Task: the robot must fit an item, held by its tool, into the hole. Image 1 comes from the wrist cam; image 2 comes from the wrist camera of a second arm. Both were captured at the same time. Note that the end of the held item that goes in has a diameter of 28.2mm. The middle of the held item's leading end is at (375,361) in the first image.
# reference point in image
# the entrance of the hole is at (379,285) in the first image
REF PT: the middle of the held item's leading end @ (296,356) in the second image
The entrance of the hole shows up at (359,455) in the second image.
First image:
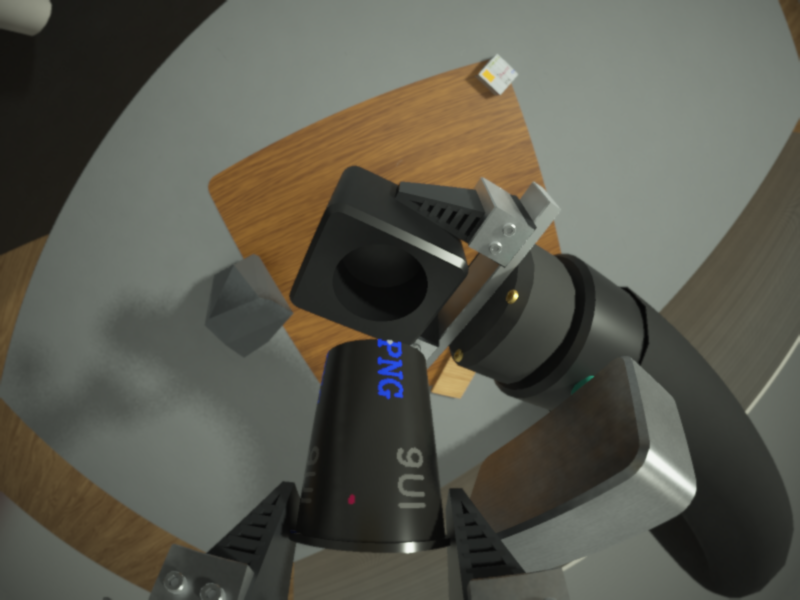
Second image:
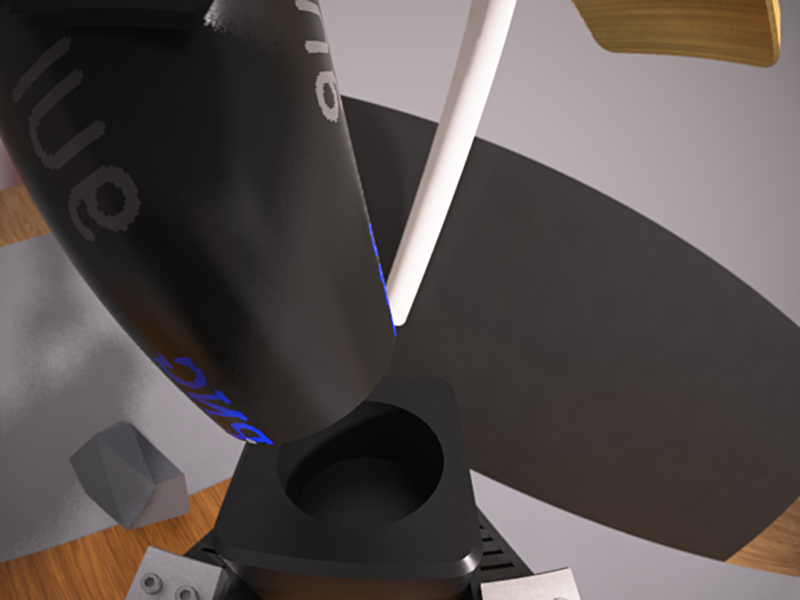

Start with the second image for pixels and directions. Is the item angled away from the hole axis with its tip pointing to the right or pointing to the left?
Right
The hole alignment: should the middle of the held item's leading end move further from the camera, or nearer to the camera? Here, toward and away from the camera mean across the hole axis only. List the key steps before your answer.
The second image: tip at (296,356), hole at (359,455)
The first image: tip at (375,361), hole at (379,285)
Let g be the gap along the axis, d the offset away from the second image's camera, and s the offset to the right in the second image
s ≈ -7.6 mm
In the second image it looks 13.9 mm out along the axis: 0.63 g + 0.78 d + 0.07 s = 13.9
In the first image it looks 0.8 mm across the axis (right is positive): -0.99 d + 0.14 s = 0.8
Solving: g = 25.2 mm, d = -1.9 mm
Answer: Further
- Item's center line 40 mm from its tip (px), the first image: (371,506)
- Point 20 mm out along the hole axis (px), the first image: (376,328)
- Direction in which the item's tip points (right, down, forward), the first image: [0.01, -0.82, 0.57]
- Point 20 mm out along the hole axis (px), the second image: (351,372)
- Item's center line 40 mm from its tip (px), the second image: (157,62)
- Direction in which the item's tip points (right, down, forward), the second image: [0.26, 0.80, 0.54]
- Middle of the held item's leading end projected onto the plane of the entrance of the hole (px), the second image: (319,469)
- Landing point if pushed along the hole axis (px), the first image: (380,304)
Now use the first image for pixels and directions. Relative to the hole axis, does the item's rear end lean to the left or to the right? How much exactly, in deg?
Right, 2 degrees
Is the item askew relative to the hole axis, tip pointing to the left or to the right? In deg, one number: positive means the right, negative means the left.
-2
